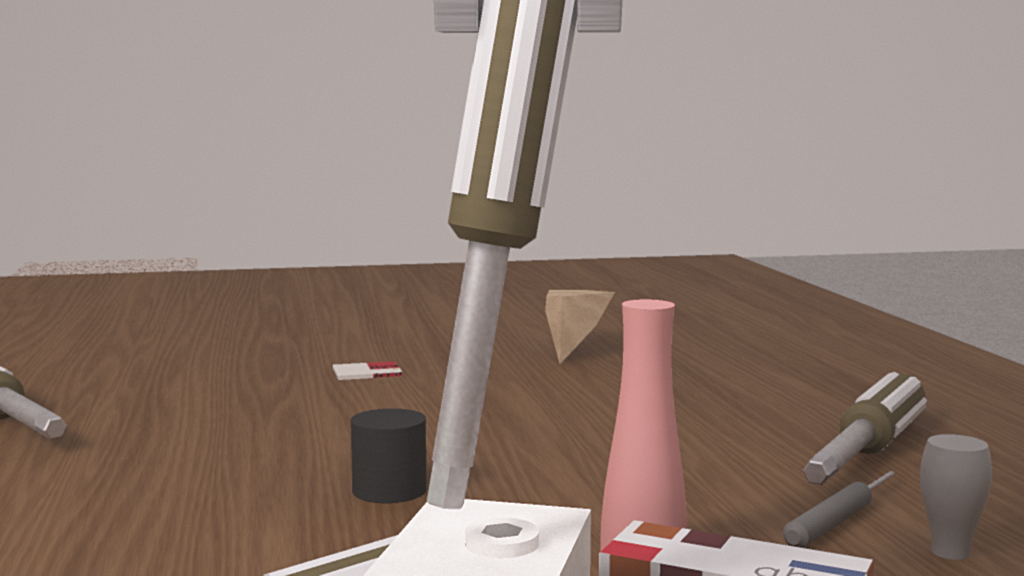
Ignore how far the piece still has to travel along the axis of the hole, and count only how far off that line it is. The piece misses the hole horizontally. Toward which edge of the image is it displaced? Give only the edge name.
left
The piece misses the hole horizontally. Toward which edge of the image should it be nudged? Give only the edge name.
right
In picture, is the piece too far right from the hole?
No
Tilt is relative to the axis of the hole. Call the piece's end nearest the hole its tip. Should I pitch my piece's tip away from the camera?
Yes.
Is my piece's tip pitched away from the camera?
No.
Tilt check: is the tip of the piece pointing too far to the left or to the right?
left
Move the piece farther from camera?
Yes
